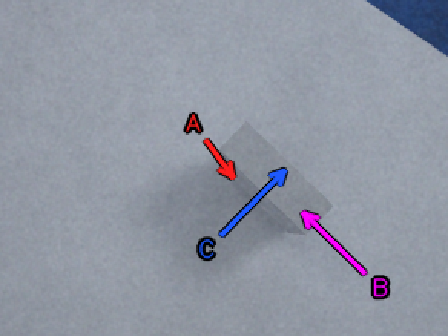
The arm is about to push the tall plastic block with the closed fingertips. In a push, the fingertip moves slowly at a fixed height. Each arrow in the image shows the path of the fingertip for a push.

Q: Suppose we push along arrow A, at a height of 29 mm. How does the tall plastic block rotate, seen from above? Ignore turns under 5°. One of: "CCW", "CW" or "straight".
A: CCW
